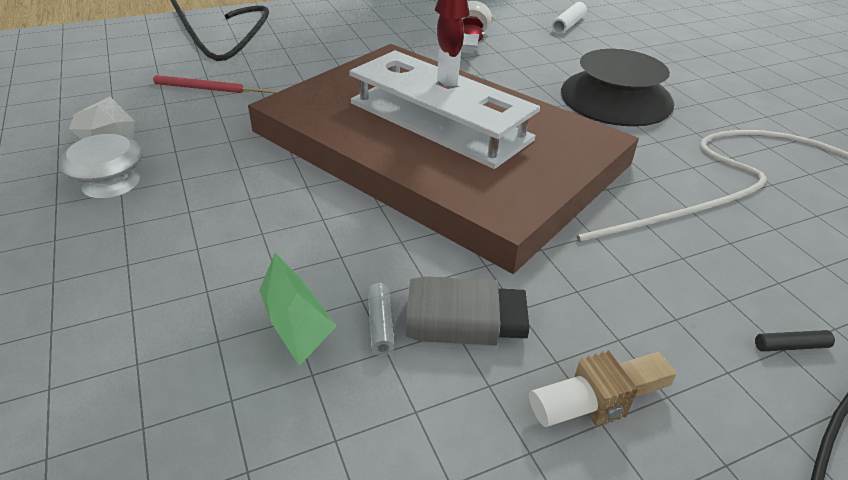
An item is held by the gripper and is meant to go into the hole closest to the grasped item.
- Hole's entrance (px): [445, 84]
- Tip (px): [445, 81]
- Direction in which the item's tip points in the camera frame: [-0.07, 0.75, 0.66]
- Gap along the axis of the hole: 0.4 mm
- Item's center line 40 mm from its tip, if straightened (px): [449, 9]
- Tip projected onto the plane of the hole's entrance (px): [445, 82]
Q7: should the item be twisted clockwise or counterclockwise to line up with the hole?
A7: counterclockwise
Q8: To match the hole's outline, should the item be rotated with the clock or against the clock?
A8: against
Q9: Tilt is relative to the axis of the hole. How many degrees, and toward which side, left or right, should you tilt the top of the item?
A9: 1.9 degrees, left
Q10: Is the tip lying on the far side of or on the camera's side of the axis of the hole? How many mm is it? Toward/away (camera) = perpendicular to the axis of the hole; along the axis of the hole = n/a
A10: Far side, 2.2 mm
